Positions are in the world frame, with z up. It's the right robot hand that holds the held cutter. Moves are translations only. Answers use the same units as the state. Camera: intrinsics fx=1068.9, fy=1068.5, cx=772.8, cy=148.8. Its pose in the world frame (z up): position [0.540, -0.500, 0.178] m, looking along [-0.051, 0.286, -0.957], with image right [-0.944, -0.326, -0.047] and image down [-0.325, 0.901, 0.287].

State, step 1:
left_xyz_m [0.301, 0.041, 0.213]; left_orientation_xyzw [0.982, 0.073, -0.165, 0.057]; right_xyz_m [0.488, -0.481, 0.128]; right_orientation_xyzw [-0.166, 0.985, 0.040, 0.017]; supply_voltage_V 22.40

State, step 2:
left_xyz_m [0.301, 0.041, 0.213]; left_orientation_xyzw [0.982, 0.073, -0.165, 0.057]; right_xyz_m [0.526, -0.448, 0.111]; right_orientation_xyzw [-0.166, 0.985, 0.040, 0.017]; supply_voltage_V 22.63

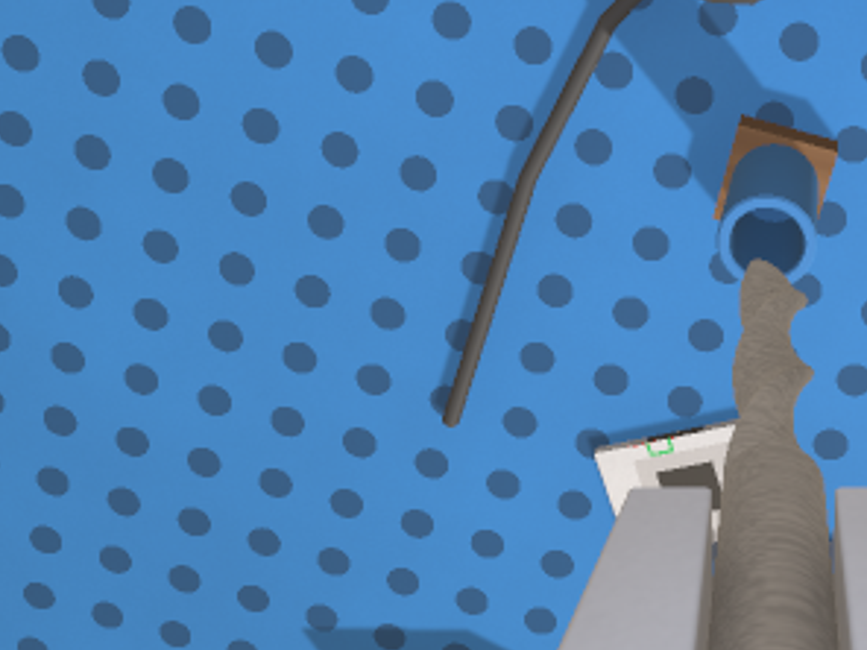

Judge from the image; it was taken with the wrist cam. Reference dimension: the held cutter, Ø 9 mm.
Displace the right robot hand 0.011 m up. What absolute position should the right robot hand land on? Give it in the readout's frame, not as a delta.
[0.526, -0.448, 0.122]
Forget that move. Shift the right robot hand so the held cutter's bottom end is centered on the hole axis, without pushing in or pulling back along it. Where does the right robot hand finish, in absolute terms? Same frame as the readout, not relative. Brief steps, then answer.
Now at [0.526, -0.448, 0.111]
Move by [0.002, -0.001, 0.000]
x: 0.526 + 0.002 = 0.528
y: -0.448 - 0.001 = -0.449
z: 0.111 + 0.000 = 0.111
Final answer: [0.528, -0.449, 0.111]
